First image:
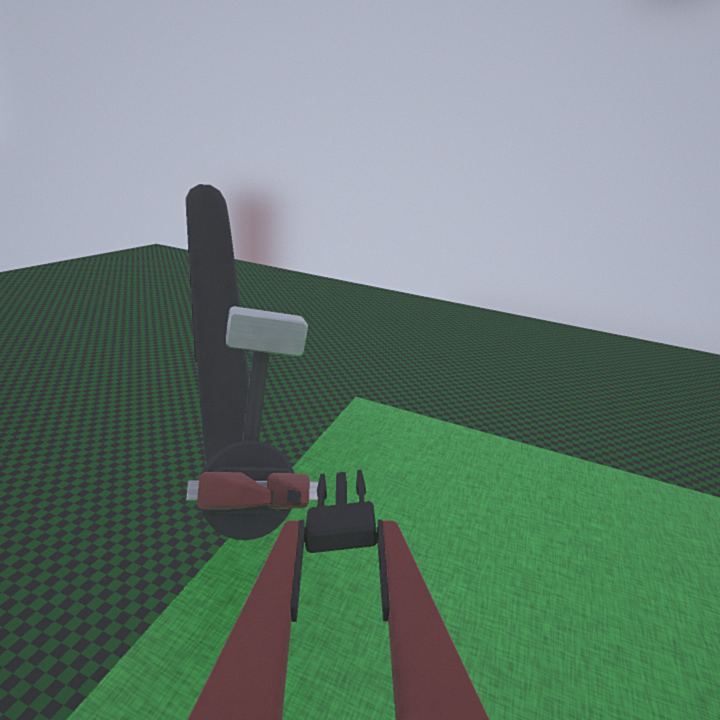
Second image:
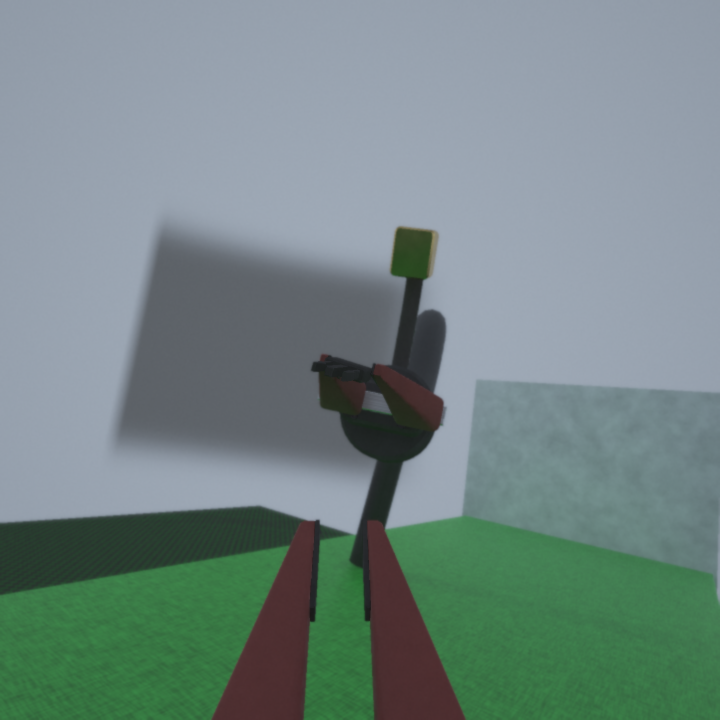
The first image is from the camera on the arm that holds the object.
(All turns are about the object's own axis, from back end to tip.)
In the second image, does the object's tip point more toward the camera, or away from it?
Toward
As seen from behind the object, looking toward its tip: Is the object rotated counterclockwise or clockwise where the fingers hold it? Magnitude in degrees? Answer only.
7° counterclockwise
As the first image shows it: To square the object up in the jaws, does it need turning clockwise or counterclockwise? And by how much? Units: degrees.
7° clockwise
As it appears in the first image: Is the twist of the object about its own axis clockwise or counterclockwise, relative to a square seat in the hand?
Counterclockwise
